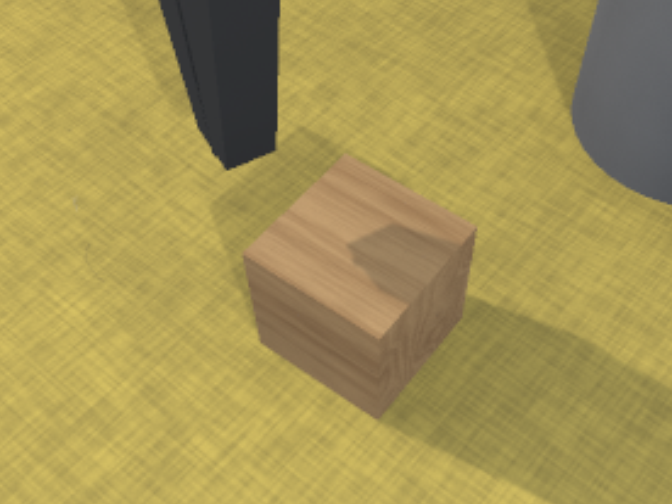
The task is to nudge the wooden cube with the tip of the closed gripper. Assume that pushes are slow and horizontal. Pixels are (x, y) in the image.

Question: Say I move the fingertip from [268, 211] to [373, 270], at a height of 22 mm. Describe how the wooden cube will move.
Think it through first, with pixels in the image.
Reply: In the image, it goes mostly right.
The center of mass is at [361, 288].
The push's line passes above the center of mass.
Pushing right, above the center of mass, turns it clockwise.
Answer: It slides, and turns clockwise by about 25° (seen from above).
